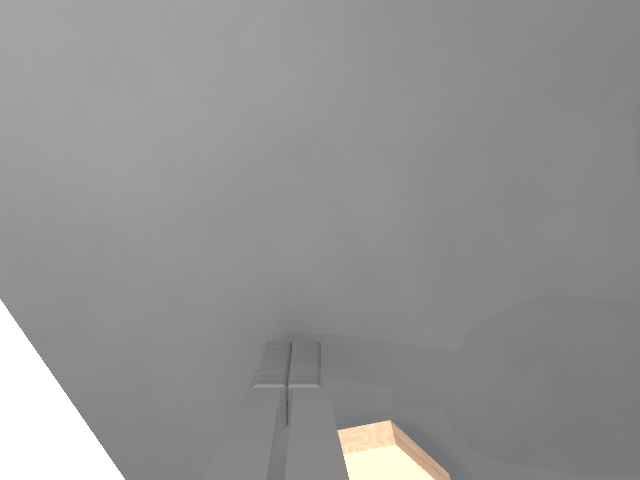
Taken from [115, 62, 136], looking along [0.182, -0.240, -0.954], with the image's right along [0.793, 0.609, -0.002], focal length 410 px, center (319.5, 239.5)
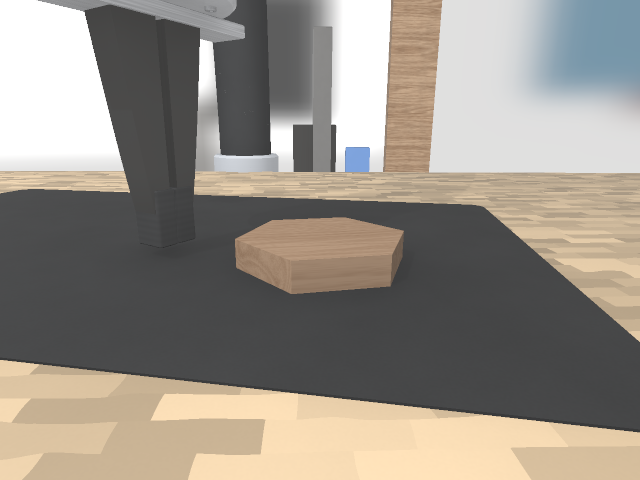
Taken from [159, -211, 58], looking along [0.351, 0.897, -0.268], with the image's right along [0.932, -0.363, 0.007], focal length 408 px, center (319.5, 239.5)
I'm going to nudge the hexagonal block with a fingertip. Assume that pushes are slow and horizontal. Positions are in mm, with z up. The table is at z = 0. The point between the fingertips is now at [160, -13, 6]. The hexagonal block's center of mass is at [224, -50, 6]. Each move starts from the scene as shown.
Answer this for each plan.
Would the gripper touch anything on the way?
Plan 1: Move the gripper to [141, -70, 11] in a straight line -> No
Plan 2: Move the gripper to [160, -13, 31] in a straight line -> No
